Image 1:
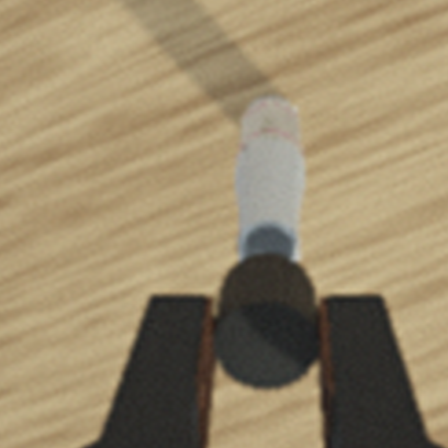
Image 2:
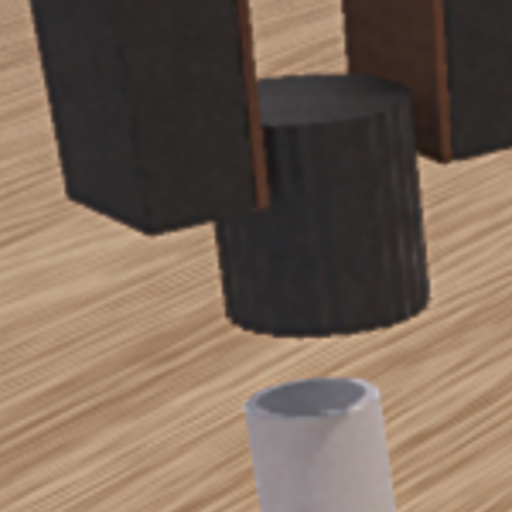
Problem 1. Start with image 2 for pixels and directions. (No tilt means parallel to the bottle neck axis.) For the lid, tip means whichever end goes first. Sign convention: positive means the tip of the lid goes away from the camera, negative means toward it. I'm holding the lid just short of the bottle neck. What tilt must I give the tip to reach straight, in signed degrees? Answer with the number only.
-3

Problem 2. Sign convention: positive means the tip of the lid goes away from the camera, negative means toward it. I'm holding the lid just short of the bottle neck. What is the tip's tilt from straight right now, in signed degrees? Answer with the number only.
3

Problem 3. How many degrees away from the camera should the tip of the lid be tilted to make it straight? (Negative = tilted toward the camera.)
-3°

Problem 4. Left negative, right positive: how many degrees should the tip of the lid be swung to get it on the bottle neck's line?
2°

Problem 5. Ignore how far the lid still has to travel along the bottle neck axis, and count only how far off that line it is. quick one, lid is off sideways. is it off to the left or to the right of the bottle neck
to the right

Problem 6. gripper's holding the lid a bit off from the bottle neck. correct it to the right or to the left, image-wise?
to the left

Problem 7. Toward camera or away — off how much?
4.1 mm toward the camera.
